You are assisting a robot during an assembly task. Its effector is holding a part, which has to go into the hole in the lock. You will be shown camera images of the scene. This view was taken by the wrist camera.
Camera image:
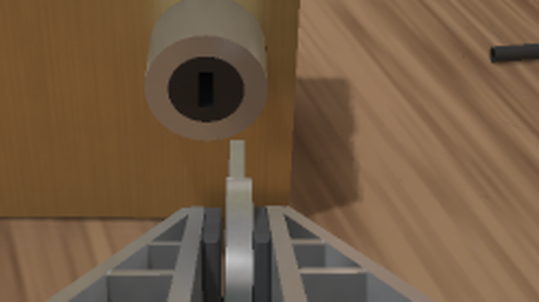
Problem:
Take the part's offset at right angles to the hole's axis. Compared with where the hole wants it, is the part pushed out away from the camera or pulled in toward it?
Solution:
Pushed out

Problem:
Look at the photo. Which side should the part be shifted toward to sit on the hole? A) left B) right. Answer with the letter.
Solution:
A

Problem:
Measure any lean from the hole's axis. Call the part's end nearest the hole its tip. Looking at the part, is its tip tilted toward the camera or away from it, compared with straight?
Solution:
away

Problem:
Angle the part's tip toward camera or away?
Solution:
toward

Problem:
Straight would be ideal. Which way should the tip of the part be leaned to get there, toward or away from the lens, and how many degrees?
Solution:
Toward the lens, 2°
